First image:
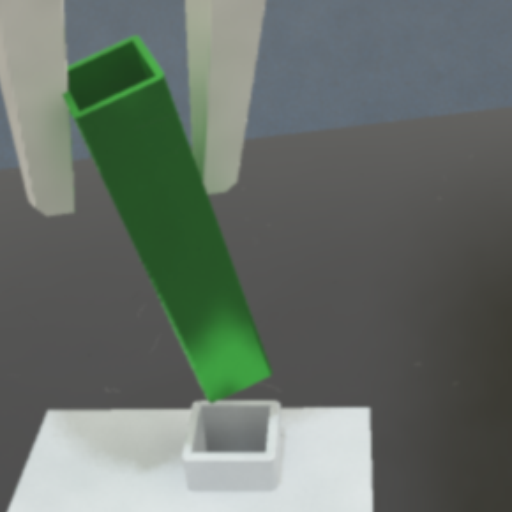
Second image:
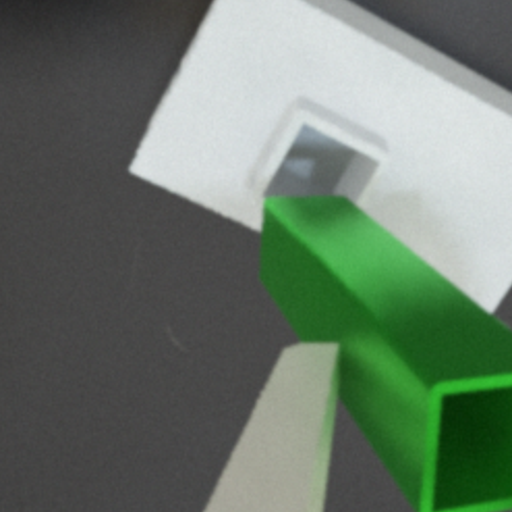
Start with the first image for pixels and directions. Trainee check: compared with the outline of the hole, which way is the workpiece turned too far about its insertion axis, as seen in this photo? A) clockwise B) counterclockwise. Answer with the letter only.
B

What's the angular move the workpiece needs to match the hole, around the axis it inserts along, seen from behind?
24 degrees clockwise

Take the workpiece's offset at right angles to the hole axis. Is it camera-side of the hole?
No.

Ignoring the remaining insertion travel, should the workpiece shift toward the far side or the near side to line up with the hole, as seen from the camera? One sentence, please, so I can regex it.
It should shift toward the near side.

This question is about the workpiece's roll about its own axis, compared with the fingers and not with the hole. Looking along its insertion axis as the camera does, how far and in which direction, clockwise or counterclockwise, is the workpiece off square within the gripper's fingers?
It's 5° clockwise off square in the fingers.

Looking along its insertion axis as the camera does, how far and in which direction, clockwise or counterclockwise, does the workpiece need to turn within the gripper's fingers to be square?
It needs to turn 5° counterclockwise in the fingers.

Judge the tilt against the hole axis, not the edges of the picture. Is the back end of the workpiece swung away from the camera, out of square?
No

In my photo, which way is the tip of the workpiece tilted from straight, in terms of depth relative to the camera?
Away from the camera

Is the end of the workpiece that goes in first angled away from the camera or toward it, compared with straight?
away

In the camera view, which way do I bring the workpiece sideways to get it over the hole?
To the left

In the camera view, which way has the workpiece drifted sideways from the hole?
To the right

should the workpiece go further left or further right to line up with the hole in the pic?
further left

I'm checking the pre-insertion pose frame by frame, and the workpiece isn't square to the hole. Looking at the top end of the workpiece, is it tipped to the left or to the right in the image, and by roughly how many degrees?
To the left, about 11°
